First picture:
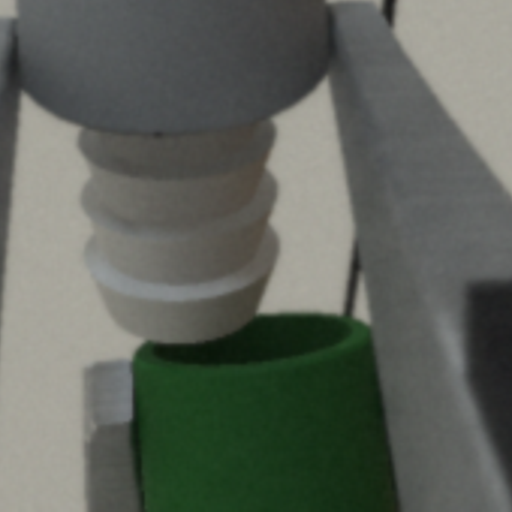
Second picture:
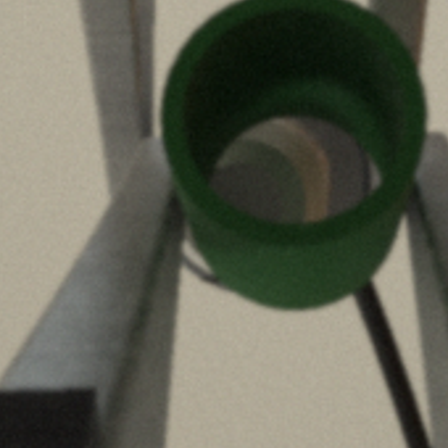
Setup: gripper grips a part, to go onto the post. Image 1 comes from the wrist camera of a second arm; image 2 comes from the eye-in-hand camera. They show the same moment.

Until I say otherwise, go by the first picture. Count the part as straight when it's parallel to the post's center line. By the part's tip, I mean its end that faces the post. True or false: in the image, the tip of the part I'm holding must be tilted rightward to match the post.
True
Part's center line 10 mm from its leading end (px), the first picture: (266, 479)
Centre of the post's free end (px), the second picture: (240, 204)
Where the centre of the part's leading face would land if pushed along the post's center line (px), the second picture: (297, 198)
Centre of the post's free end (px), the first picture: (184, 300)
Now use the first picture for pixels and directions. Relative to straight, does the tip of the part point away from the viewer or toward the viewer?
away
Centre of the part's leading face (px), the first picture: (252, 339)
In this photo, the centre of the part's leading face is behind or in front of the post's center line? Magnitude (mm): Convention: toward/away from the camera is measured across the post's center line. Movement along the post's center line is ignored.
In front, 0.4 mm
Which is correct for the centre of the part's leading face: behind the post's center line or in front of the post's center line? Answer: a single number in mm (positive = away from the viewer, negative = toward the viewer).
-0.4
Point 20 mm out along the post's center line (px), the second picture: (213, 235)
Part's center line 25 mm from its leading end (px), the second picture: (294, 119)
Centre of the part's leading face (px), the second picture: (295, 202)
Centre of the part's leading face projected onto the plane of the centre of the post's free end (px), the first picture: (251, 300)
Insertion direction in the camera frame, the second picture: [0.03, 0.08, 1.00]
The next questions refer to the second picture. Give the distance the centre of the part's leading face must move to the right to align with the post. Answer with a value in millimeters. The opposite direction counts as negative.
-5.0
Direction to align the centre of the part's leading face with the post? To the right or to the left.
Left
